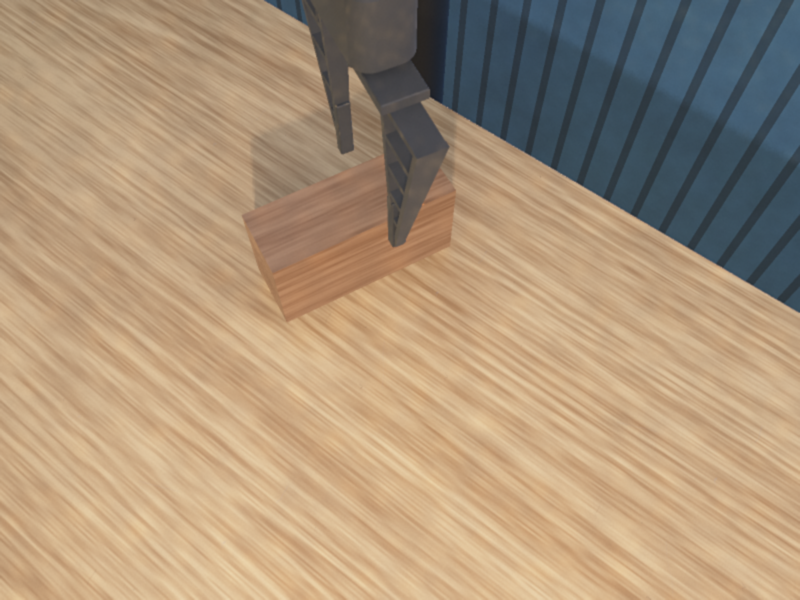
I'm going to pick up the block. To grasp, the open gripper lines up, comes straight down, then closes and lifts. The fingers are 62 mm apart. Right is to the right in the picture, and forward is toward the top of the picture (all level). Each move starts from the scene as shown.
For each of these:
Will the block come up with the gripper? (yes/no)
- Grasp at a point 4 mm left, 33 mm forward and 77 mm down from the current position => yes
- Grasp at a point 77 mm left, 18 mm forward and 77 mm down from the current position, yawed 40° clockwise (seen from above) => no
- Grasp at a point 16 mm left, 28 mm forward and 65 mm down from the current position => yes
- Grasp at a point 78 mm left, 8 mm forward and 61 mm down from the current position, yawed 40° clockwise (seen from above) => no
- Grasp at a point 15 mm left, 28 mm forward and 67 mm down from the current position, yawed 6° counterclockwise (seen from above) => yes
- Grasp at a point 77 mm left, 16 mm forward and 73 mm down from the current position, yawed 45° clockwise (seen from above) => no
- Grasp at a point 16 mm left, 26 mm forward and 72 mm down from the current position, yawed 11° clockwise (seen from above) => yes
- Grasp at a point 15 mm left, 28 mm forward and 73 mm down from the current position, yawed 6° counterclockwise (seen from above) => yes
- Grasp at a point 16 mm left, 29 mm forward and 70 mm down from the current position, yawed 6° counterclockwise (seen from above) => yes
